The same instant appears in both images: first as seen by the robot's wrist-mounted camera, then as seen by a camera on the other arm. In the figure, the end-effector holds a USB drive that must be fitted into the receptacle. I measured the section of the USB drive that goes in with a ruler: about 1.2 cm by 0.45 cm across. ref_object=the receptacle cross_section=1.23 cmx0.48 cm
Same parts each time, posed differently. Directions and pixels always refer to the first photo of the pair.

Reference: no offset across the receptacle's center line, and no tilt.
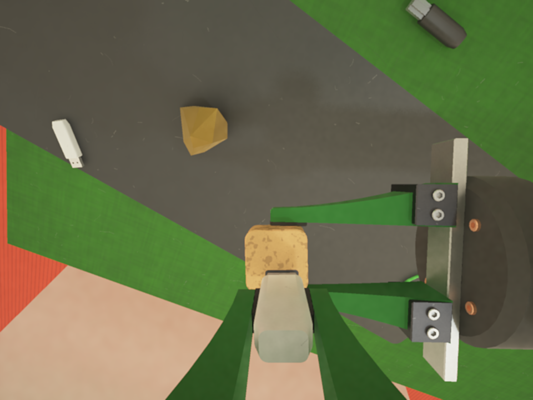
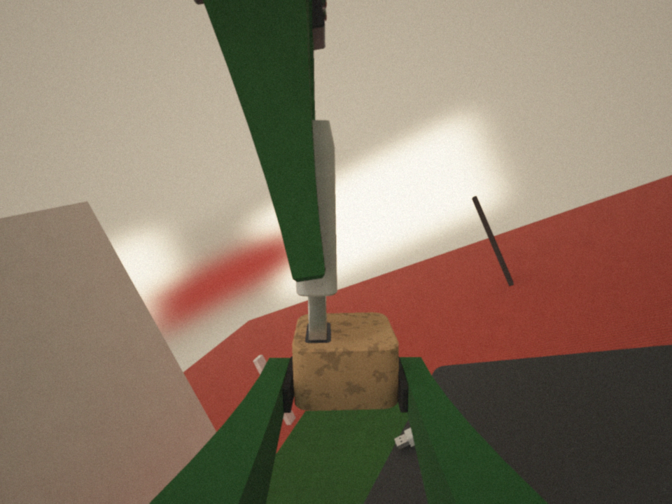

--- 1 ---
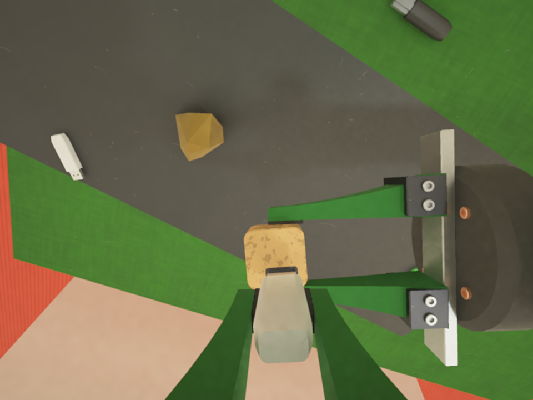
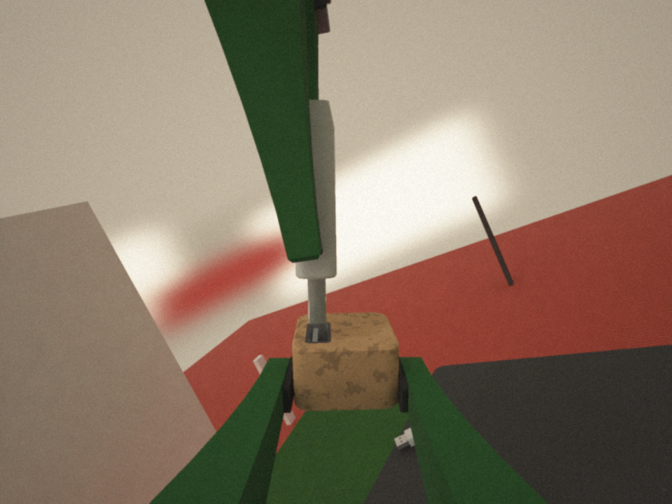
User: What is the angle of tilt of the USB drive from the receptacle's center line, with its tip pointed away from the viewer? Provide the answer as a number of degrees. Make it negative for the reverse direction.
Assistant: 0
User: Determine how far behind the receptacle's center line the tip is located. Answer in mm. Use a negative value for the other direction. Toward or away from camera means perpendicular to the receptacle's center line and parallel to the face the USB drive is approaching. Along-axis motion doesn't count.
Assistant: 0.0
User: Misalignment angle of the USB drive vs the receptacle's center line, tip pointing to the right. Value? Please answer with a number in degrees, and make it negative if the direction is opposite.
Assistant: 0
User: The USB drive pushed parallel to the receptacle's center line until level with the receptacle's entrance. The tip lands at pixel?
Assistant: [281, 274]
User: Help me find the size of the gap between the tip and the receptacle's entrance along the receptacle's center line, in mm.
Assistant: 4.5 mm

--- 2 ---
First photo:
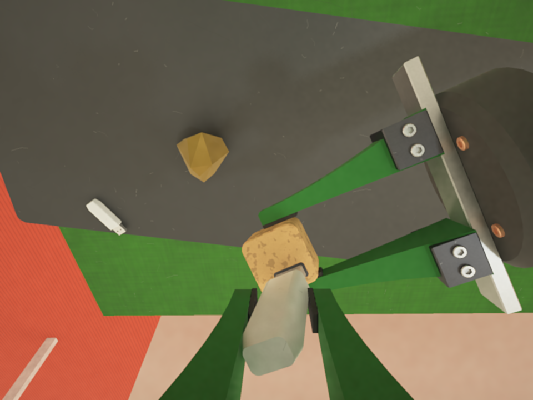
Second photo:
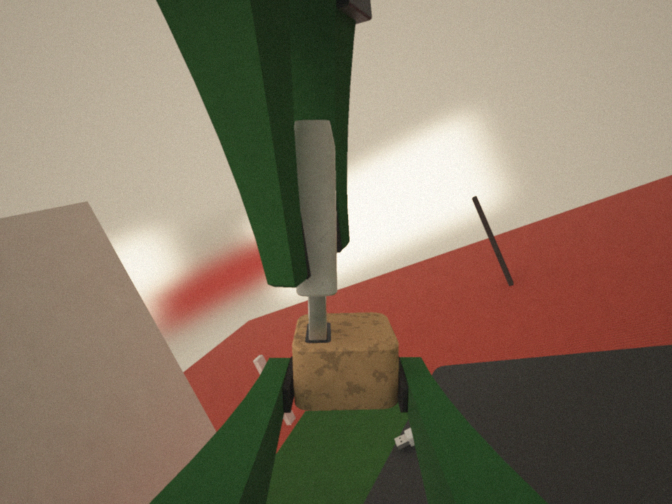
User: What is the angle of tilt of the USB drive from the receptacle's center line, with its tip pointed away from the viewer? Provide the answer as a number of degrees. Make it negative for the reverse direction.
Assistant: 0
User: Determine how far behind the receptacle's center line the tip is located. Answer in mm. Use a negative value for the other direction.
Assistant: 0.0
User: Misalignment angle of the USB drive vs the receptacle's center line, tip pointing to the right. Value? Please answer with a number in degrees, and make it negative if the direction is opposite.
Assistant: 0
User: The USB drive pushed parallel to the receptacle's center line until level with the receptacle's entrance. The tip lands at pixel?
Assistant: [290, 274]
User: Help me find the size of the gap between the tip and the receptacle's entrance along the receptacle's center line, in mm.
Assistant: 0.2 mm
